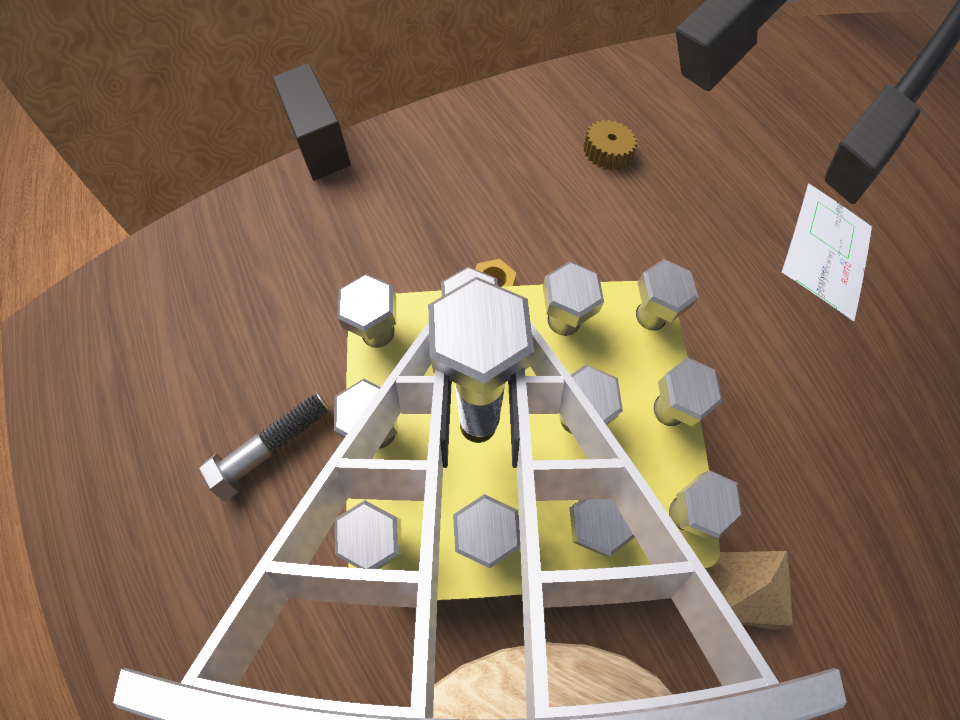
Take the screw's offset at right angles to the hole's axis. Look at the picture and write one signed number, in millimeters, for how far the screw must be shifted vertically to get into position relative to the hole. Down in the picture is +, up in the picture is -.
-4.5 mm
